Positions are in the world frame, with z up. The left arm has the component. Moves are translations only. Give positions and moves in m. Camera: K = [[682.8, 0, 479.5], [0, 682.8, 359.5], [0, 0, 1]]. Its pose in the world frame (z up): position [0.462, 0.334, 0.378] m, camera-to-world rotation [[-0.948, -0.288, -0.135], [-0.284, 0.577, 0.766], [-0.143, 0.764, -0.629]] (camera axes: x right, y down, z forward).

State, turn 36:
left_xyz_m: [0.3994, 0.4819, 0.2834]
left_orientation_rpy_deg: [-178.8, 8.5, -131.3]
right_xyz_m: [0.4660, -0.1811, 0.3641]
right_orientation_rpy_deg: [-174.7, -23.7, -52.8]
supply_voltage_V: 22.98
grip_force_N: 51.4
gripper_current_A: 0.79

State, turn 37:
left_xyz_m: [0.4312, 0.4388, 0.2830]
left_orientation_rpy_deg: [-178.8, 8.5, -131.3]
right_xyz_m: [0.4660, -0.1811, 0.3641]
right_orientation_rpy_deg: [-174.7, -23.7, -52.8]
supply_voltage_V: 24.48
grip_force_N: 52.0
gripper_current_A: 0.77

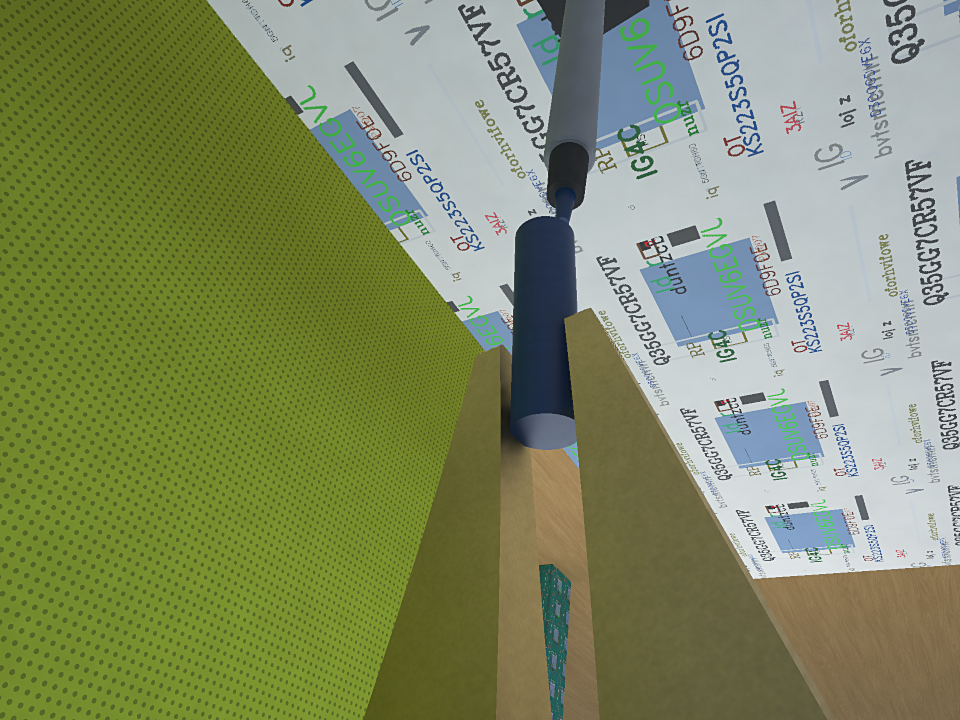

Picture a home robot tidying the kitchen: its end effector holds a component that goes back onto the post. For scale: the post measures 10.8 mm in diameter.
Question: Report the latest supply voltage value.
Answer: 24.48 V
